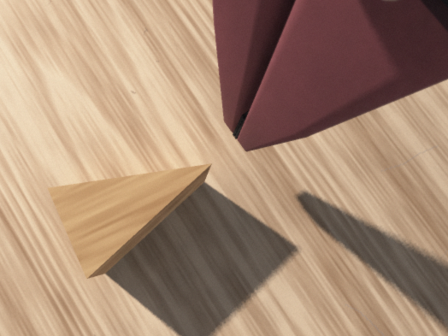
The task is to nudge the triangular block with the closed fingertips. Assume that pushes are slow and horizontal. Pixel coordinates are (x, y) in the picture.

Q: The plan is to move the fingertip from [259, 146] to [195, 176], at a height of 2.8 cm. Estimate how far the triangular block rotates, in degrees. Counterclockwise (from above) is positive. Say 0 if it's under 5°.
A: 0
